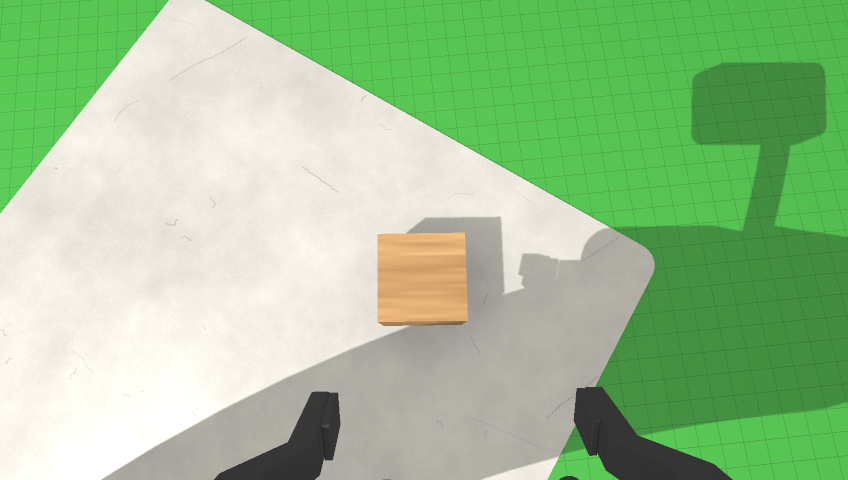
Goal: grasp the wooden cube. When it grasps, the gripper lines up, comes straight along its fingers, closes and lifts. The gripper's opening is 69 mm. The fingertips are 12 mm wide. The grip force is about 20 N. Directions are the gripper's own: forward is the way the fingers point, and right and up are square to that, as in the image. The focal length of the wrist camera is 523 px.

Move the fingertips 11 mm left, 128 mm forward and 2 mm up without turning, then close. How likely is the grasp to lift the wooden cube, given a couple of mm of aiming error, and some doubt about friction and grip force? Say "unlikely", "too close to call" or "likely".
unlikely

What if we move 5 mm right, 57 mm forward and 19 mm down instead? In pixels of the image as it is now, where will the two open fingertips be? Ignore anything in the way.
(373, 360) and (542, 357)

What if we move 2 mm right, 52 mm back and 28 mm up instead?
(302, 452) and (680, 445)
